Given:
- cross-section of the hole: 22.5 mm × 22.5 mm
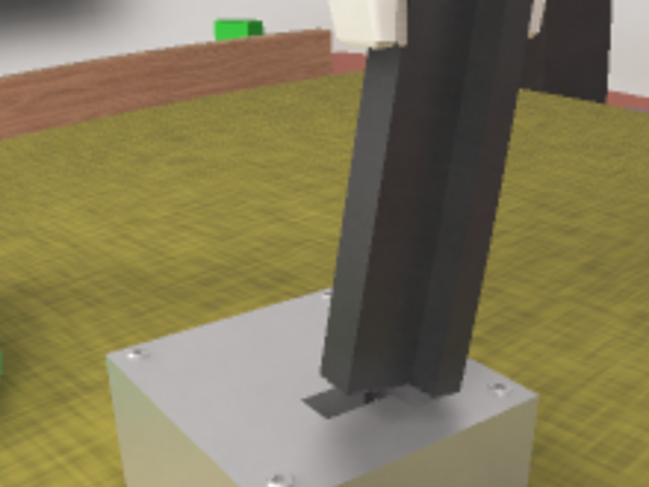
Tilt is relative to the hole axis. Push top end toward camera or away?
toward
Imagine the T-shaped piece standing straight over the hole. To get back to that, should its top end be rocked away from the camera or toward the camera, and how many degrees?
Toward the camera, 7 degrees.
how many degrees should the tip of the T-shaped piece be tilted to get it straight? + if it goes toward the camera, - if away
-7°
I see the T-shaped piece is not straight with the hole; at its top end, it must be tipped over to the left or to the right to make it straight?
It must be tipped to the left.
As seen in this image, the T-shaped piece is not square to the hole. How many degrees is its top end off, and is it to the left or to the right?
9 degrees, to the right
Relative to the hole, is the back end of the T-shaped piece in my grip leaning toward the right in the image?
Yes
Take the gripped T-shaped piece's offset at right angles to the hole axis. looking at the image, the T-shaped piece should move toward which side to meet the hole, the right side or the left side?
the left side
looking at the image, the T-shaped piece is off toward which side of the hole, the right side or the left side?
the right side
